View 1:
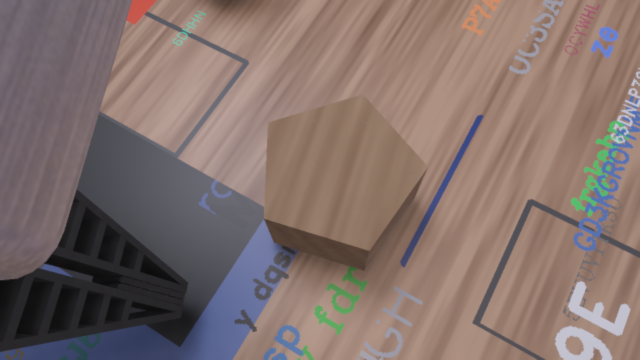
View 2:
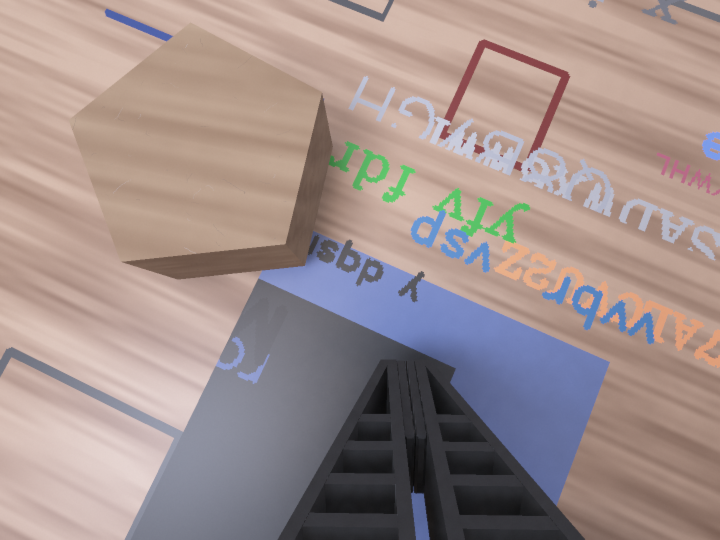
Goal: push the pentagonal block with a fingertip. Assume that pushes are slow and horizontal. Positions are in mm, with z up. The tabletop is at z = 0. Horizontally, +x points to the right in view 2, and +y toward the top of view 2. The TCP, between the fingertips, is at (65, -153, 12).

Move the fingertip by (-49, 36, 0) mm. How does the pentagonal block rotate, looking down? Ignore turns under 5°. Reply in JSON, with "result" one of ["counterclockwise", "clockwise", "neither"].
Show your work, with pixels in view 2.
The push goes from (404, 384) to (205, 234).
In view 2, it goes mostly left.
The center of mass is at (218, 169). Projected to the push's height, it's at (222, 173).
The push's line passes below the center of mass.
Pushing left, below the center of mass, turns it clockwise.
Answer: {"result": "clockwise"}

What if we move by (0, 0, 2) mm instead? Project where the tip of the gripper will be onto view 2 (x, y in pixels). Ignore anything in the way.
(405, 385)

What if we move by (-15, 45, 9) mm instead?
(338, 185)

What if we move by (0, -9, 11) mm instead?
(409, 433)

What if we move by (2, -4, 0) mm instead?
(414, 404)
